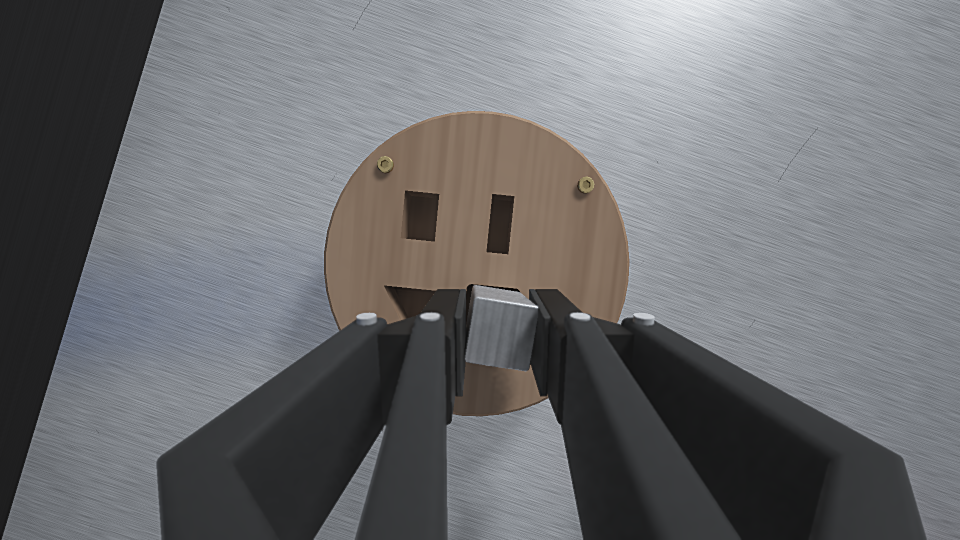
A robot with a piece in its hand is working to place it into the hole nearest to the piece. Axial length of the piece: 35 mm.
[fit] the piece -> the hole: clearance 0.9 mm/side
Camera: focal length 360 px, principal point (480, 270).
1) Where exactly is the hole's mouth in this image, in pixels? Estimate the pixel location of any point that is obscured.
(491, 313)
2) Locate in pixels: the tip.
(493, 313)
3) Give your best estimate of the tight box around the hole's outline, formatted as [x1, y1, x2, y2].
[461, 283, 521, 342]
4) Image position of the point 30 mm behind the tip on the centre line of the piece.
(500, 330)
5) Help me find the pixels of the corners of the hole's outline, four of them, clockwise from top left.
(466, 283), (521, 289), (515, 342), (461, 337)
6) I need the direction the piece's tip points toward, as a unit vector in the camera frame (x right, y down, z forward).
[-0.03, -0.06, 1.00]
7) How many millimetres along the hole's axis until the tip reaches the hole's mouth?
Can't tell exactly when looking along the axis: probably 0 to 5 mm. A look from the side would help.
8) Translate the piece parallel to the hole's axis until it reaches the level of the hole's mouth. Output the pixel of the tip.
(493, 312)
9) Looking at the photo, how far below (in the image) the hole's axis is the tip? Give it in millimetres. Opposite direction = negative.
0
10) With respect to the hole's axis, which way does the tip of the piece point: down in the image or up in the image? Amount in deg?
Up, 1°
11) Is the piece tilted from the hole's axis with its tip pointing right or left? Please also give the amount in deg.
Left, 2°
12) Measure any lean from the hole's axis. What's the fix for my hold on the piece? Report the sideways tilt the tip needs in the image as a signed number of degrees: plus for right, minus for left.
2°
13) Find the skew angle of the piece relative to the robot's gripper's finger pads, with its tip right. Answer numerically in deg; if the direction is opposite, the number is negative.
-2
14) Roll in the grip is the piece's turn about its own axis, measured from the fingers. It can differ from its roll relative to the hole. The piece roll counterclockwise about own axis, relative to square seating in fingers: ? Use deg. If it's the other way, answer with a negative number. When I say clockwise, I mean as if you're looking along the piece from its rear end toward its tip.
-9
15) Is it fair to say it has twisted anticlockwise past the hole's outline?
No
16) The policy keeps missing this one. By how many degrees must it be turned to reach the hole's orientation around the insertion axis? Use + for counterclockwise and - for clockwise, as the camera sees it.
4°
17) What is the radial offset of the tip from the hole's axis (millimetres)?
1 mm
